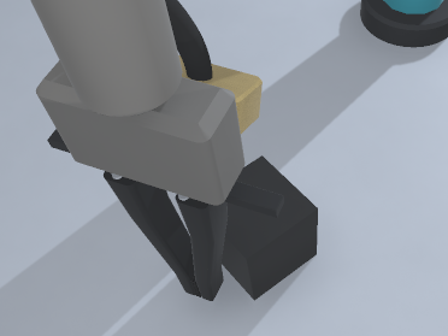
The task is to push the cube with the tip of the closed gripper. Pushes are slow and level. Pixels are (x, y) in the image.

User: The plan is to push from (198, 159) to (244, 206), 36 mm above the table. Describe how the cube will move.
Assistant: It slides along with almost no turn.
